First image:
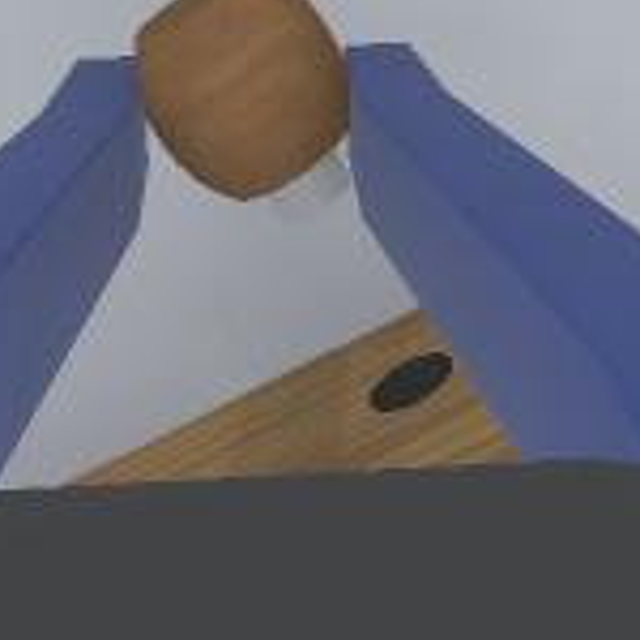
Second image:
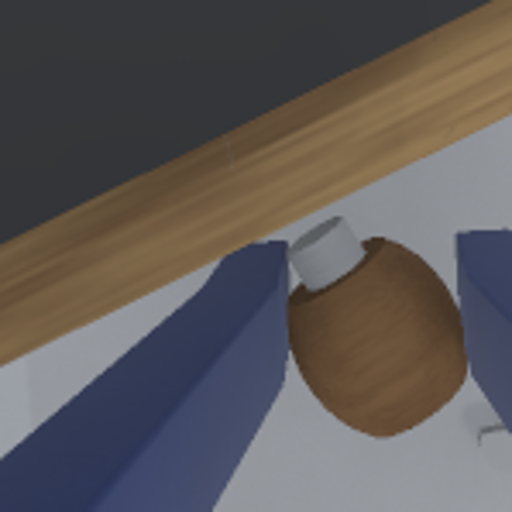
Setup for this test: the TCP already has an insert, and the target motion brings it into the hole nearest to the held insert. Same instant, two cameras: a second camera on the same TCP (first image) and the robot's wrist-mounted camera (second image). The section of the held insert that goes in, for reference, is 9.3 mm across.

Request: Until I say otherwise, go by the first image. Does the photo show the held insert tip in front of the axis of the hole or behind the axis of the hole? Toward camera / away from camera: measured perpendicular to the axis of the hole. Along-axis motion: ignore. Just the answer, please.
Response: In front

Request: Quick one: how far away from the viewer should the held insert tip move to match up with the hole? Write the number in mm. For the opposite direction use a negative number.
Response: 1.7

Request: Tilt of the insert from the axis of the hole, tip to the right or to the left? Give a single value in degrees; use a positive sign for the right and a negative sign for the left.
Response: 6

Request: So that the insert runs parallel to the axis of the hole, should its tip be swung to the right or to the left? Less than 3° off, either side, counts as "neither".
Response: Left
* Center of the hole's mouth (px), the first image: (410, 381)
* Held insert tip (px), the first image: (317, 200)
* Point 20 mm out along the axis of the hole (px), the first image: (334, 227)
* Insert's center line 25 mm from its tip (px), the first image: (201, 15)
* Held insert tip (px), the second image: (314, 235)
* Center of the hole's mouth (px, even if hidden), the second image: (234, 75)
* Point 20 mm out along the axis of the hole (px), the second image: (299, 204)
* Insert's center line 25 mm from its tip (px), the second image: (411, 388)
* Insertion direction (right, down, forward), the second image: [-0.44, -0.89, -0.05]
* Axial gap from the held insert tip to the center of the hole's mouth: 24.2 mm
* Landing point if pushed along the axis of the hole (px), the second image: (233, 76)
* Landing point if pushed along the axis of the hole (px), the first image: (411, 389)

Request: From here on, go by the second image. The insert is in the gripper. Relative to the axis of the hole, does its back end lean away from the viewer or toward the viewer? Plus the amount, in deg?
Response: Toward, 1°
